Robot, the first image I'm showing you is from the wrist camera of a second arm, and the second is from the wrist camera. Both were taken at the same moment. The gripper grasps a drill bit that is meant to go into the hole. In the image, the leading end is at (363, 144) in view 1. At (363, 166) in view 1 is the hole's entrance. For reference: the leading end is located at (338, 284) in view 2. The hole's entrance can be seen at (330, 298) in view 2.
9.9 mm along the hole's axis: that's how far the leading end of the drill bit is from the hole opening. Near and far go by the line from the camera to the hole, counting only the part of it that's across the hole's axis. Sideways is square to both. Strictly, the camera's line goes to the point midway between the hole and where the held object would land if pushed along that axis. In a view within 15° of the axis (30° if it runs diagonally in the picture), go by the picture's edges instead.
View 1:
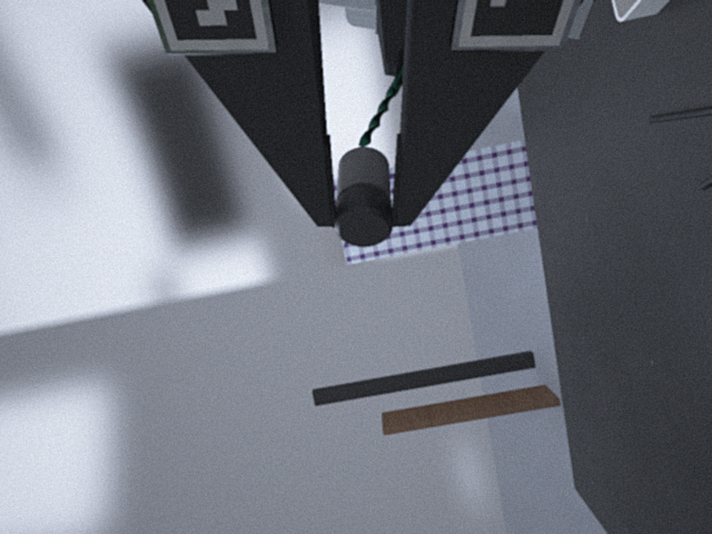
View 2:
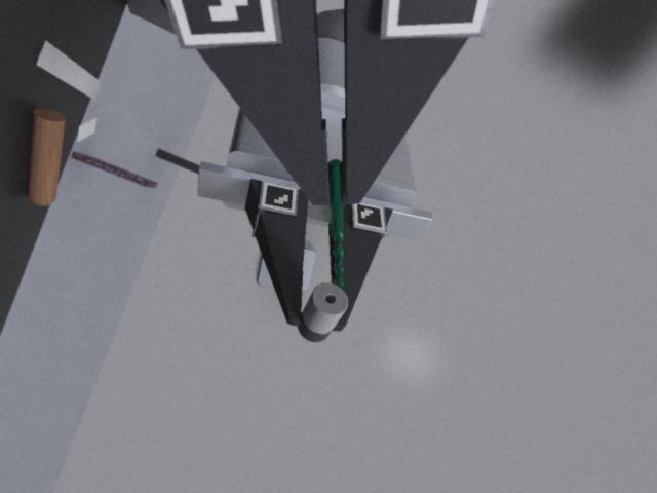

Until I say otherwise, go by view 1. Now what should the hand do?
Tilt the drill bit's tail end 19.2 degrees left, pivoting on its leading end. Then push it straight in.
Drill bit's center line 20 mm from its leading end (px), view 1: (384, 107)
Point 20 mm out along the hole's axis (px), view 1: (363, 124)
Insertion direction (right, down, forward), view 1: [-0.01, 0.80, -0.61]
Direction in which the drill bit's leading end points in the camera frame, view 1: [-0.34, 0.75, -0.56]
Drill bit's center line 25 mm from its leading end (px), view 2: (337, 238)
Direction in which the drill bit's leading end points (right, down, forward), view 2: [0.04, 0.63, 0.78]
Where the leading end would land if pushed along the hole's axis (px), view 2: (330, 298)
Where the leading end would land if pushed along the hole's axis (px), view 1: (363, 166)
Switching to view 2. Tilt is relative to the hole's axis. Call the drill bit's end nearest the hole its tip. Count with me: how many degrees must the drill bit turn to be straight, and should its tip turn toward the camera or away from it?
8.8 degrees, toward the camera.
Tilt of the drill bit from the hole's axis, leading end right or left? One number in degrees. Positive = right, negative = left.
17.1
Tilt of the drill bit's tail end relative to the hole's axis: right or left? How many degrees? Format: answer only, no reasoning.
17.1 degrees left
